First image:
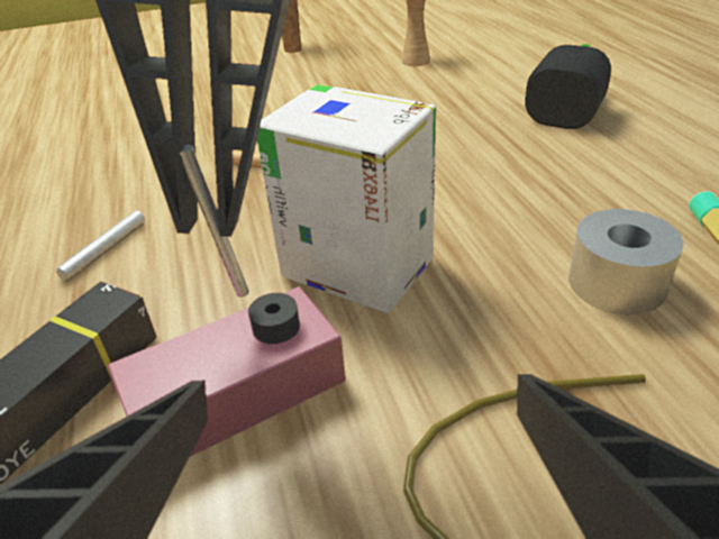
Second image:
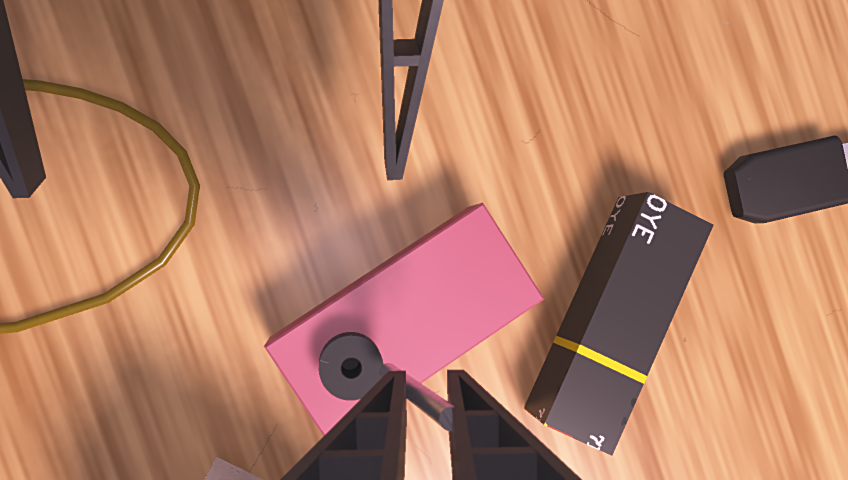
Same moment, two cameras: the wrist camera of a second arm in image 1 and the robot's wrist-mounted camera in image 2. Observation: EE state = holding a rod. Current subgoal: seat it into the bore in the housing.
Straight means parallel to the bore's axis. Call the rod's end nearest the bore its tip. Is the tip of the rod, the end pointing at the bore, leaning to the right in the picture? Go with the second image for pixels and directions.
No
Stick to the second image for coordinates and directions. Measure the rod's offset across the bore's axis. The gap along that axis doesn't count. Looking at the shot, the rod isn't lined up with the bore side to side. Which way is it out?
Right
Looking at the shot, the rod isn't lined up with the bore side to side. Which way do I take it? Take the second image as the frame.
Left
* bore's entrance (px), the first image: (272, 308)
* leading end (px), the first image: (243, 293)
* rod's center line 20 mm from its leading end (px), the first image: (221, 239)
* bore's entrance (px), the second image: (351, 368)
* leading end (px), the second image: (387, 371)
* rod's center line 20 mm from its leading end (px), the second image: (409, 387)
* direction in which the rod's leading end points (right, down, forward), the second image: [-0.26, 0.01, 0.97]
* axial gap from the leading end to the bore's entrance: 6.3 mm
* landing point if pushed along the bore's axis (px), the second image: (385, 367)
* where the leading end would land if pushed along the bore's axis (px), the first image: (246, 308)
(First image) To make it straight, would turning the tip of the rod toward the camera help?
No
